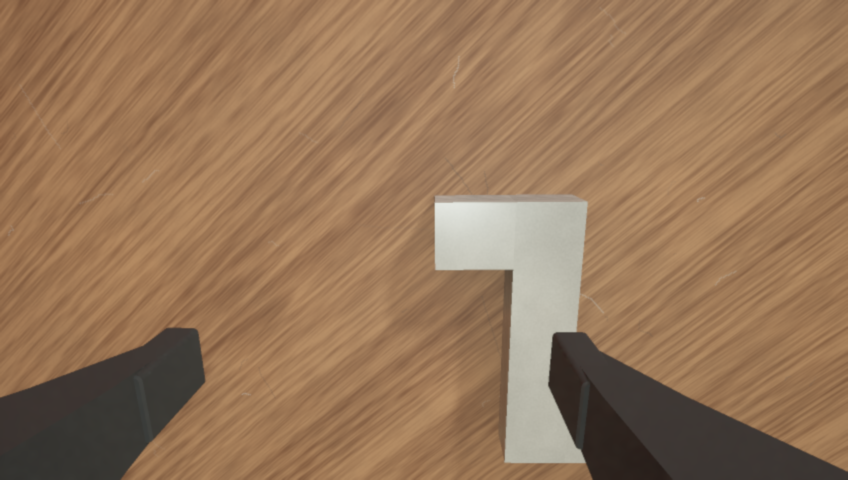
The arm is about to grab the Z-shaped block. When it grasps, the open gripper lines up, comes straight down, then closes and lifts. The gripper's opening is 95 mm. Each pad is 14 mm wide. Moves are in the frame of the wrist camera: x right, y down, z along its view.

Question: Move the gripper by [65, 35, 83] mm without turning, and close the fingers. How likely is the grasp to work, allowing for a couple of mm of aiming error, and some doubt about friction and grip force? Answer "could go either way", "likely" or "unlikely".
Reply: likely
